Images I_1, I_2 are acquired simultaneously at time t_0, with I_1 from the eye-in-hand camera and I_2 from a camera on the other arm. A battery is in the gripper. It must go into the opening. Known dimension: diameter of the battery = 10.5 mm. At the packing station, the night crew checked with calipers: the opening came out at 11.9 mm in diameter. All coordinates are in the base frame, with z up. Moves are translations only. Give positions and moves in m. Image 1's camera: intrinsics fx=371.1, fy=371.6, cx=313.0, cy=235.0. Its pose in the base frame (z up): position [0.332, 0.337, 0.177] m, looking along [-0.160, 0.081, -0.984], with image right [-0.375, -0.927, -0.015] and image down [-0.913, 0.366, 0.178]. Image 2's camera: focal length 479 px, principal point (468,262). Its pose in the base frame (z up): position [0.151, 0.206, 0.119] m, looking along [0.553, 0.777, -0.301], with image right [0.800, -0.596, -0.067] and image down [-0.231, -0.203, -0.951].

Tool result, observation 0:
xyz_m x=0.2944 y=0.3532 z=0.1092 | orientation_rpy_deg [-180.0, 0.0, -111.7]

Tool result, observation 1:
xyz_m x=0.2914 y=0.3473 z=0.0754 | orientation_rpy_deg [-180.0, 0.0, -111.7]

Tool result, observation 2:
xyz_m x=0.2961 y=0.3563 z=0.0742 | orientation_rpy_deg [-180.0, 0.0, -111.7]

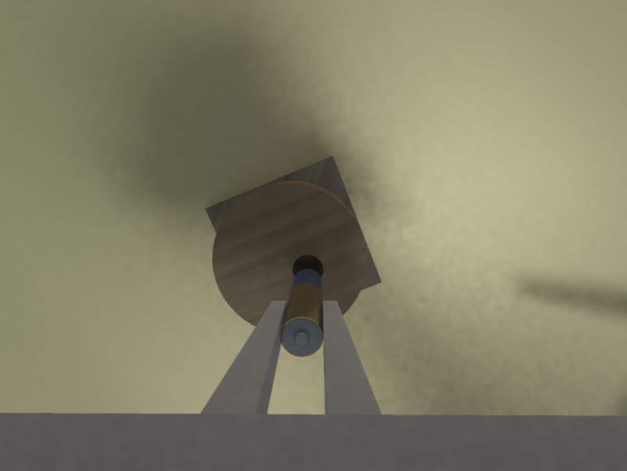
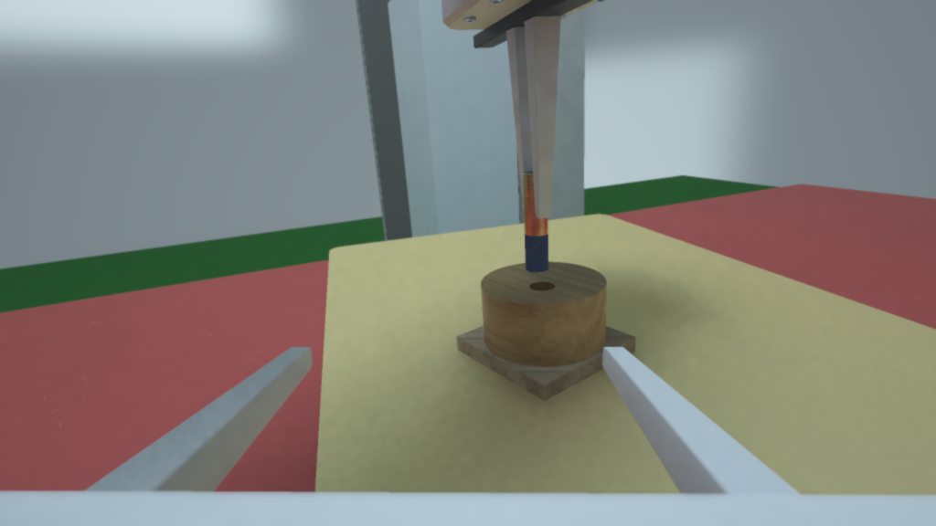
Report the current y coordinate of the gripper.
0.3563 m
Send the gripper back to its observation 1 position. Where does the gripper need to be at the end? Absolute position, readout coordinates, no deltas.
x=0.2914 y=0.3473 z=0.0754
